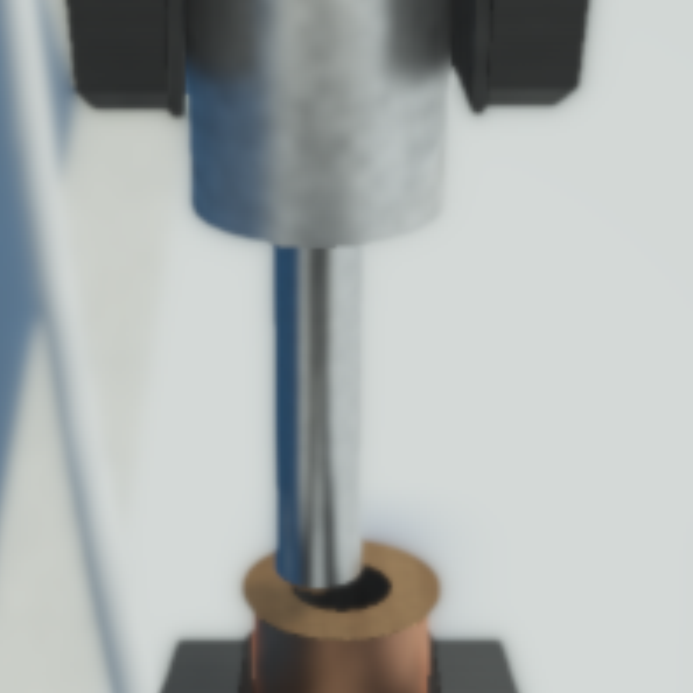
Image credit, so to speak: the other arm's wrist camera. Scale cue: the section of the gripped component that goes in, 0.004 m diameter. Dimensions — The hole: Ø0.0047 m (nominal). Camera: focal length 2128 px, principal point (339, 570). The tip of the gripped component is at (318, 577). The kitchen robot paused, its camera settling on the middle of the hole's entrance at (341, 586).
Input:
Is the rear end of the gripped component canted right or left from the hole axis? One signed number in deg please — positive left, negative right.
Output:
0
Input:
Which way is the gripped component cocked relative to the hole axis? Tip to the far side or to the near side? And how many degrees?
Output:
1° to the near side
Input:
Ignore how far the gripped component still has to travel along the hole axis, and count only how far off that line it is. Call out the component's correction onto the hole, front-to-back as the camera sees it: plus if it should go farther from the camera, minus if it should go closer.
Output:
+1.4 mm
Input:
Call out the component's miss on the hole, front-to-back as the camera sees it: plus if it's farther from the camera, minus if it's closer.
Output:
-1.4 mm
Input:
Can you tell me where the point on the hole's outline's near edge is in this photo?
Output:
(341, 612)
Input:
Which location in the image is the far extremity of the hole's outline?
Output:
(341, 561)
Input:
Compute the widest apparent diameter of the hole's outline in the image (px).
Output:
100
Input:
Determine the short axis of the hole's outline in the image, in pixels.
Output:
50
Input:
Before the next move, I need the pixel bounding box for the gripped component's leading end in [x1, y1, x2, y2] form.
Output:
[288, 563, 348, 592]
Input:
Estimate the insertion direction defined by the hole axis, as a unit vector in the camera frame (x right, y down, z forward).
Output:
[-0.01, 0.87, 0.50]
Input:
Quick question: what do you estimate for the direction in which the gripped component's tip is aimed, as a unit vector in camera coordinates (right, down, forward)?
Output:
[-0.01, 0.87, 0.48]
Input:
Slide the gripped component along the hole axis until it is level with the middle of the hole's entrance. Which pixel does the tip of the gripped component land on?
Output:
(318, 601)
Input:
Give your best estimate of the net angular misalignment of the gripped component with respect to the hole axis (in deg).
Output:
1
